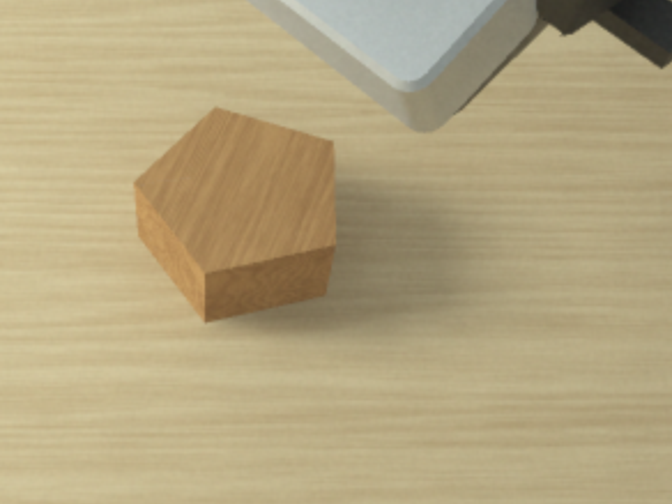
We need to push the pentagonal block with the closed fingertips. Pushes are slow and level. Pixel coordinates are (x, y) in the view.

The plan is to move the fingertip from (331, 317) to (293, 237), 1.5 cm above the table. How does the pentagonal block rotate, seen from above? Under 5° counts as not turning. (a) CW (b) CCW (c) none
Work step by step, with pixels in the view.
In the view, it goes mostly up.
The center of mass is at (243, 215).
The push's line passes right of the center of mass.
Pushing up, right of the center of mass, turns it counterclockwise.
Answer: b
